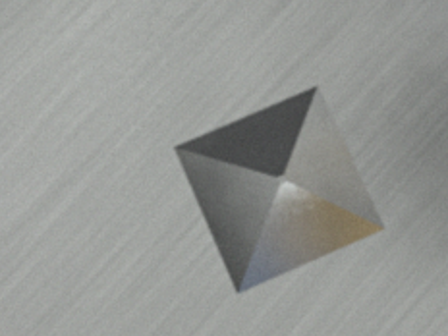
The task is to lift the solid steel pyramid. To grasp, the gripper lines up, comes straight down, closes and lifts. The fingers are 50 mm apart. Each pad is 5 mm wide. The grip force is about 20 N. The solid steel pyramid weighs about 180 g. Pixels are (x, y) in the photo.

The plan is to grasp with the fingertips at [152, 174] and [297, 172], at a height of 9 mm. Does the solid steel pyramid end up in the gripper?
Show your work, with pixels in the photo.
Way in: a finger hits the solid steel pyramid at [300, 174].
Answer: No.
